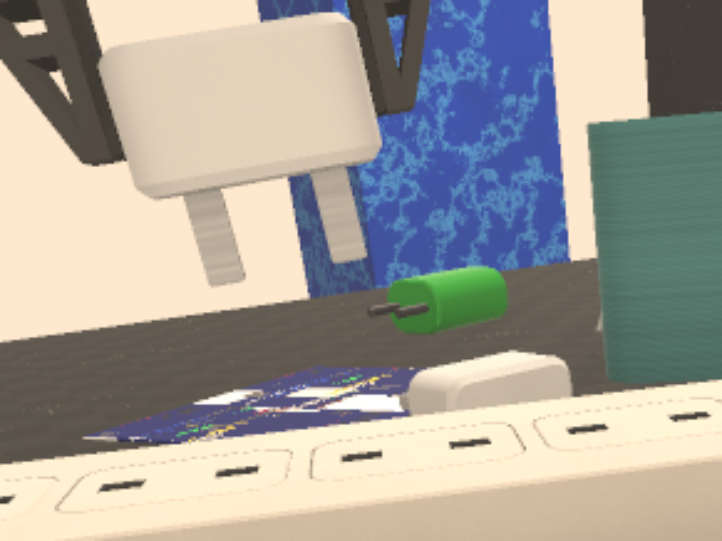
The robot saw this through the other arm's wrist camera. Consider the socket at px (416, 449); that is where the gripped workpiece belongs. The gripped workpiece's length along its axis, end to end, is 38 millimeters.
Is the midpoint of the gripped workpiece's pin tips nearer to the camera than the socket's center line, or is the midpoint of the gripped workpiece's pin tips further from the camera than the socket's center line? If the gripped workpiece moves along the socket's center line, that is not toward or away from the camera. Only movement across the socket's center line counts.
nearer
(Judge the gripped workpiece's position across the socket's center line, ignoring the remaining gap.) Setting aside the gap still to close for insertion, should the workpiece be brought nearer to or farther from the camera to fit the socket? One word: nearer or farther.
farther
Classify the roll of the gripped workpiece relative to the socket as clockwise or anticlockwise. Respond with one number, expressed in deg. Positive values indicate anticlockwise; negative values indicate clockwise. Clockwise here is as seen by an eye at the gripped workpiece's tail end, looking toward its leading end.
2
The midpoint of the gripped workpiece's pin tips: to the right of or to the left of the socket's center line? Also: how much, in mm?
left, 18 mm
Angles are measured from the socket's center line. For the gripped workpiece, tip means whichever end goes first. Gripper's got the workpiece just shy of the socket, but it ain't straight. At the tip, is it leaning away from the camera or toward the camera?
Toward
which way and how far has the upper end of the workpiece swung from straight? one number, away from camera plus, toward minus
+2°
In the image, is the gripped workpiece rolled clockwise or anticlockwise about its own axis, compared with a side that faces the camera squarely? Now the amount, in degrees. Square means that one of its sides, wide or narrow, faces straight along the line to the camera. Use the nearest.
clockwise, 2°
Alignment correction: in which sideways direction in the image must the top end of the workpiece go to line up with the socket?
Right
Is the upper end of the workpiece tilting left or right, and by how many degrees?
Left, 5 degrees
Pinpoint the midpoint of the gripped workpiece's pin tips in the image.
(289, 272)
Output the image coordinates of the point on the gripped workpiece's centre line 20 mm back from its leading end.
(258, 153)
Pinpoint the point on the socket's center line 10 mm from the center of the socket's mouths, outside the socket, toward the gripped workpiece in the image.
(408, 400)
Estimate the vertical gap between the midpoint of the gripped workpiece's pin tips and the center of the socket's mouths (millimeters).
37 mm
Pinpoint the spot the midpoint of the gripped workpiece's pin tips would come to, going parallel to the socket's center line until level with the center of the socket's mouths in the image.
(326, 471)
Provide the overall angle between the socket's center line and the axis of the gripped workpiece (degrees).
5°
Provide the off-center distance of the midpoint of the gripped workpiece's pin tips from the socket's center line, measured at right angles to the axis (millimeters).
20 mm
